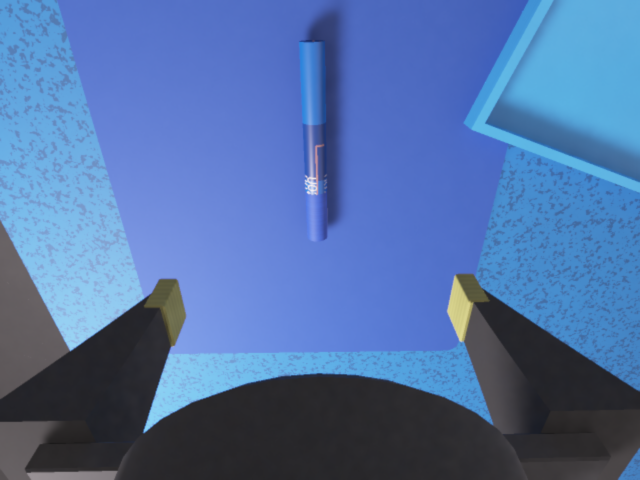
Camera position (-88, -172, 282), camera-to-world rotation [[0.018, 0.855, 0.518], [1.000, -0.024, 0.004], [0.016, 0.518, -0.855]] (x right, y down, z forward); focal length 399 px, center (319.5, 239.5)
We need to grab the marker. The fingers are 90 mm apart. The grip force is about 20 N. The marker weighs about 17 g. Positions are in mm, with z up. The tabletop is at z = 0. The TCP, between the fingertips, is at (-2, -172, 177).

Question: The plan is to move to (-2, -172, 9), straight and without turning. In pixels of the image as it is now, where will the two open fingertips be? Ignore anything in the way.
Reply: (249, 143) and (379, 141)

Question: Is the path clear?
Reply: Yes
